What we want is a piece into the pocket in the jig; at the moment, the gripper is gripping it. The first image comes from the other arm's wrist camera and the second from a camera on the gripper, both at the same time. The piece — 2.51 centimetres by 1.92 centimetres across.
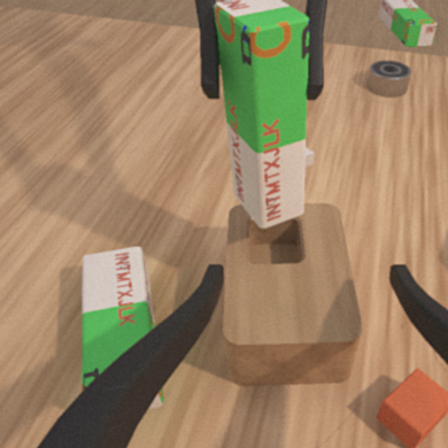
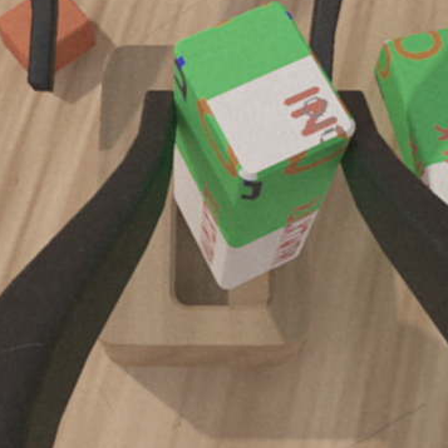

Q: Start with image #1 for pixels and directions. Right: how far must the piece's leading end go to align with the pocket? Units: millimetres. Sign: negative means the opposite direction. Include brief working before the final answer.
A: Tip at (268, 204), pocket at (274, 238)
Gap along the axis ≈ 18.2 mm
Pushed straight in, it lands at (268, 238)
Its miss has a component of 6.5 px left
Scale that way ≈ 2.36 px/mm
Offset = 6.5 / 2.36 = 2.8 mm
So: 2.8

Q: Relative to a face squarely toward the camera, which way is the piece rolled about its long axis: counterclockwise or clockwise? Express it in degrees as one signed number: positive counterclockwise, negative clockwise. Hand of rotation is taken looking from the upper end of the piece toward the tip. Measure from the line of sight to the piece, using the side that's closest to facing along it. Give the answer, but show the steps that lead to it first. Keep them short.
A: Across its tip, its midline runs from (248, 211) to (287, 197)
Square to the camera, that would run from (245, 205) to (290, 203)
So it's rolled about 27° counterclockwise
So: 27

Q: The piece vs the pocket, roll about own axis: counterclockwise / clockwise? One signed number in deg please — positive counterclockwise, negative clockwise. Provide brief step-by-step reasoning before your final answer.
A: Across its tip, its midline runs from (248, 211) to (287, 197)
Matched to the pocket, that would run from (245, 205) to (290, 203)
So it's rolled about 27° counterclockwise
So: 27

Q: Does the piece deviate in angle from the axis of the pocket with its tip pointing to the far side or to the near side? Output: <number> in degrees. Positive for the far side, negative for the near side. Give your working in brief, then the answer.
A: Tip at (268, 204)
50 mm back along its center line: (263, 79)
If it were straight, that would be at (268, 80)
The difference has a component of 1.1 px to the far side
At about 1.47 px/mm, that's 1.1 / 1.47 = 0.7 mm
Its upper end leans asin(0.7 / 50) = 1° that way, so its tip points to the near side
So: -1

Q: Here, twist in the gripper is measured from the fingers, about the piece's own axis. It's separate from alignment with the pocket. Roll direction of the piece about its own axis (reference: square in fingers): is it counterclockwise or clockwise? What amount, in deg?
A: counterclockwise, 27 degrees

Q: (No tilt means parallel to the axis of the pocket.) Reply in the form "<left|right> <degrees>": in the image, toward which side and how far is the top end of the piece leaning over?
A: left 2

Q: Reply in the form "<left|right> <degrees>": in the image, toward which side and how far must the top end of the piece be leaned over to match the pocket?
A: right 2

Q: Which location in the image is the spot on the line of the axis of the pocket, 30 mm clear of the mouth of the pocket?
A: (275, 180)

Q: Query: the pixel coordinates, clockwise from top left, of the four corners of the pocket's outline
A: (249, 216), (298, 216), (303, 261), (248, 262)

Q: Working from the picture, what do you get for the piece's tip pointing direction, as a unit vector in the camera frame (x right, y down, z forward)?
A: [0.00, 0.68, 0.73]

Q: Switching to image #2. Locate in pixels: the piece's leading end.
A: (236, 222)

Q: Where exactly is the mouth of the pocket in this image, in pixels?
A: (222, 245)

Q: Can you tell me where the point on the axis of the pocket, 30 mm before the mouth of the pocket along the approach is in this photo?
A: (224, 204)

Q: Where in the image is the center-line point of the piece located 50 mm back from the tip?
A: (253, 135)

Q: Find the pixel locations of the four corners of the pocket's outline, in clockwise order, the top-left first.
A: (176, 189), (267, 189), (270, 305), (174, 304)

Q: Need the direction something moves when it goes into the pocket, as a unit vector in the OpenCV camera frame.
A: [-0.01, 0.41, 0.91]

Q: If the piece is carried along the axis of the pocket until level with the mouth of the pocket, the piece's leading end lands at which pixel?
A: (233, 246)
